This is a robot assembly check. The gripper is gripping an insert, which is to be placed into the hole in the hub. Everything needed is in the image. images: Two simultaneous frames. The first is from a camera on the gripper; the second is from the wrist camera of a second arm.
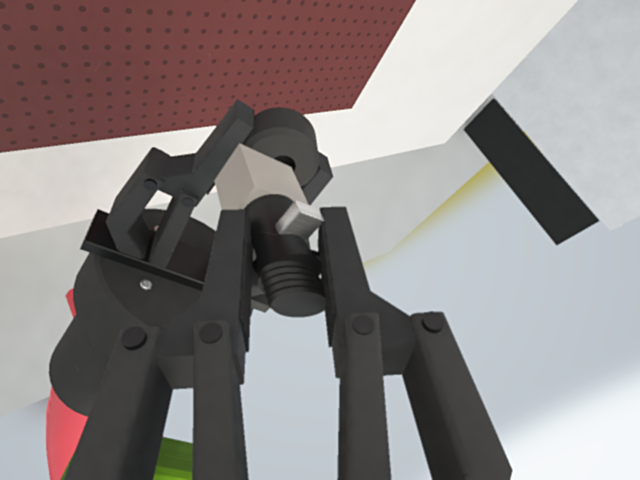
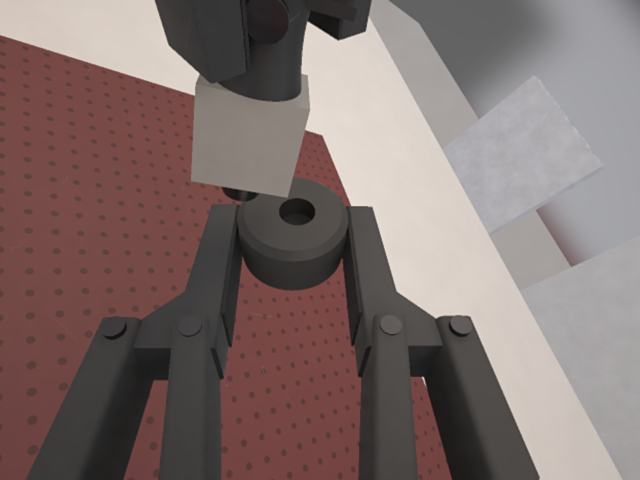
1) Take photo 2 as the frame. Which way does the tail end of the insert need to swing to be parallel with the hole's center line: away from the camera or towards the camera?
towards
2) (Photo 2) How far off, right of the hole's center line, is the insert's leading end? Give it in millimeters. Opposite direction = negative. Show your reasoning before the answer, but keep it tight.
Tip at (240, 190), hole at (297, 211)
Gap along the axis ≈ 8.3 mm
Pushed straight in, it lands at (243, 212)
Its miss has a component of 53.7 px left
Scale that way ≈ 3.84 px/mm
Offset = 53.7 / 3.84 = 14.0 mm
=> -14.0
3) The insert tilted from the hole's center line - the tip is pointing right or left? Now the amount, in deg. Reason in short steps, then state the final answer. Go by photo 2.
Tip at (240, 190)
30 mm back along its center line: (258, 68)
If it were straight, that would be at (224, 74)
The difference has a component of 34.3 px right
At about 5.37 px/mm, that's 34.3 / 5.37 = 6.4 mm
Its tail end leans asin(6.4 / 30) = 12° that way, so its tip points left
=> 12° left
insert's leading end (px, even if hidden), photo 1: (249, 162)
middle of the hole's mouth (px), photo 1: (283, 166)
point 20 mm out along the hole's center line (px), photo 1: (284, 201)
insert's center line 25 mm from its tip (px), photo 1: (266, 210)
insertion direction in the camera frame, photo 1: [-0.08, -0.73, 0.68]
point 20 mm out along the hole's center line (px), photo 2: (298, 151)
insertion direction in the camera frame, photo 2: [-0.06, 0.61, 0.79]
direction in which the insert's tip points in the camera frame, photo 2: [-0.25, 0.70, 0.67]
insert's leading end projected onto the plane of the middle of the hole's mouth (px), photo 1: (250, 149)
